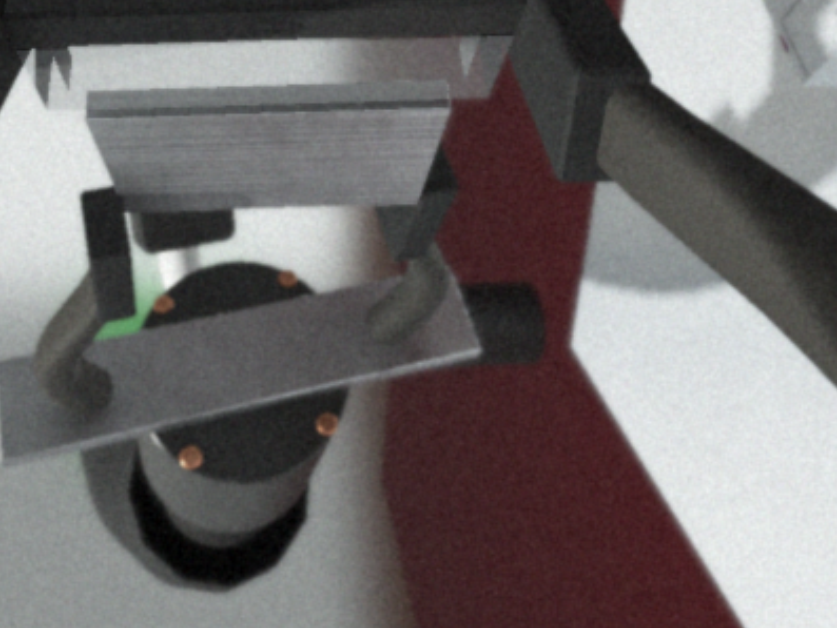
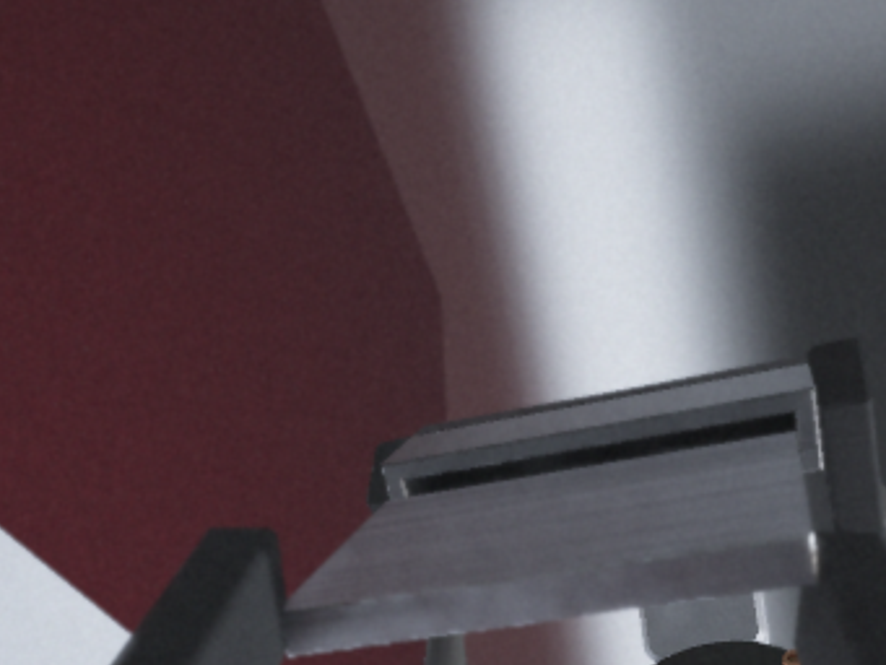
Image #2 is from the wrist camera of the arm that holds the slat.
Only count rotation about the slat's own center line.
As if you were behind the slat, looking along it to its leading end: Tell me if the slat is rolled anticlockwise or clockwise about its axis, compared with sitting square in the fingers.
Anticlockwise

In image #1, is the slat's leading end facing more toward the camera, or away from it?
Toward

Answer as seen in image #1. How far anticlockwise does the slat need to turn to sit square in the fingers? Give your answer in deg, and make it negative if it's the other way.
+12
